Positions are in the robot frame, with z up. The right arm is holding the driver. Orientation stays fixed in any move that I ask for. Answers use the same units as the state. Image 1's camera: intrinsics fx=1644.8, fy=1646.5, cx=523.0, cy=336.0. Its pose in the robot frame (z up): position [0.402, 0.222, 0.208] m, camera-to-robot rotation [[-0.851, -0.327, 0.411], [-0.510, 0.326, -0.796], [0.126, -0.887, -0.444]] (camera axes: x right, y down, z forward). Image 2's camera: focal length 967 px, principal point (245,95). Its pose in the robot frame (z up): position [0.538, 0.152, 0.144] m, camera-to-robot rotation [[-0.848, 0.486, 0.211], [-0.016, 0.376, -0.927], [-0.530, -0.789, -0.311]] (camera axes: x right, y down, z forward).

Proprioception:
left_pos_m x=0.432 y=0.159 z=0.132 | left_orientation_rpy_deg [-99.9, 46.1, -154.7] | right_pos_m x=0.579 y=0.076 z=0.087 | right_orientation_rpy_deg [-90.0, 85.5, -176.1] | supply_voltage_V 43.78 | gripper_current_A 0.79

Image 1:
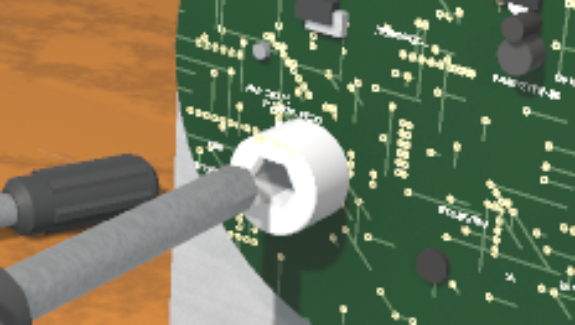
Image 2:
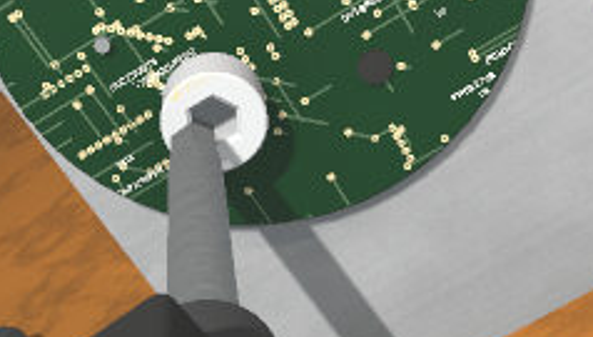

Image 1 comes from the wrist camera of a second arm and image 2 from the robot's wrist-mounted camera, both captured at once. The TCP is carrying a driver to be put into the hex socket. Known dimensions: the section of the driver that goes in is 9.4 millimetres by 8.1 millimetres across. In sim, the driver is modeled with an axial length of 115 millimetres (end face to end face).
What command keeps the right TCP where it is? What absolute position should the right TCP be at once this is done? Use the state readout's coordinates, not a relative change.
x=0.579 y=0.076 z=0.087
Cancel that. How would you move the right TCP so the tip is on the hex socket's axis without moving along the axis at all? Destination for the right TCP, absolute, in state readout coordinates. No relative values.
x=0.574 y=0.076 z=0.087
